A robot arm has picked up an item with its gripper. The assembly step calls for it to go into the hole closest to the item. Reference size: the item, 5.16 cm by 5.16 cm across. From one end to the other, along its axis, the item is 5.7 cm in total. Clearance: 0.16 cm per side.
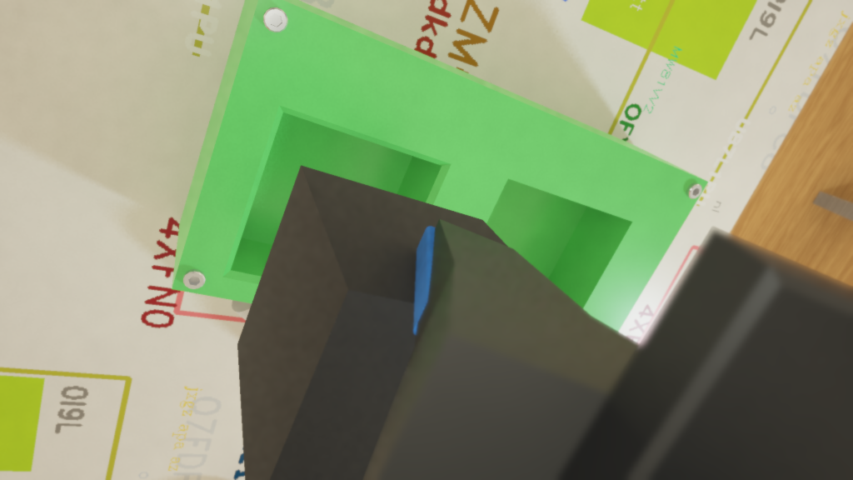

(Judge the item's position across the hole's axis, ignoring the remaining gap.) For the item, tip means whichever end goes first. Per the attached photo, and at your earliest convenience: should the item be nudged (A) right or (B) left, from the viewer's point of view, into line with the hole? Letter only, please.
A

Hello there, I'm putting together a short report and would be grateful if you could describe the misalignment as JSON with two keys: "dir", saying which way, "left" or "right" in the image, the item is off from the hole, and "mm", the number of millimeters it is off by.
{"dir": "left", "mm": 1}

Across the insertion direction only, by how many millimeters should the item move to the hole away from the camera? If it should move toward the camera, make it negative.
+1 mm

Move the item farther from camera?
Yes
